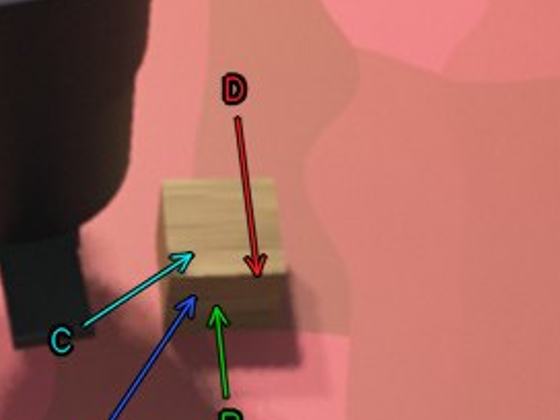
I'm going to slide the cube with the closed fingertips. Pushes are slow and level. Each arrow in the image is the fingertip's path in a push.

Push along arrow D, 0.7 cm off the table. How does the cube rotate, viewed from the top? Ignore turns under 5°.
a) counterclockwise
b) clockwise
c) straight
b

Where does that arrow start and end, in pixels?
From (237, 118) to (257, 273)
